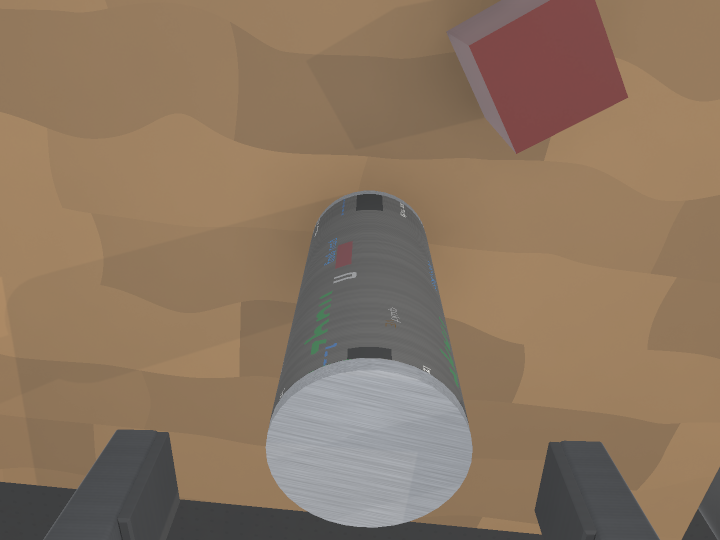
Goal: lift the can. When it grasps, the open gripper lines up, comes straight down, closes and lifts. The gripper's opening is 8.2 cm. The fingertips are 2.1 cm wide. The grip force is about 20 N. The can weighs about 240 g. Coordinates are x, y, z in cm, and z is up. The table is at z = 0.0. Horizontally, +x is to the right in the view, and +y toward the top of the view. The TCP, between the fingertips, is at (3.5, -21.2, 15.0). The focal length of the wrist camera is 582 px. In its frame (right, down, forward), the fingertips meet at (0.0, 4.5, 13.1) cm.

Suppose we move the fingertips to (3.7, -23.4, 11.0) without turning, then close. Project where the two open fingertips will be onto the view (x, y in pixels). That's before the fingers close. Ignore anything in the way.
(230, 422) and (502, 429)

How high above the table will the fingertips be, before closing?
11.0 cm

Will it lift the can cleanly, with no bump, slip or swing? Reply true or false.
true
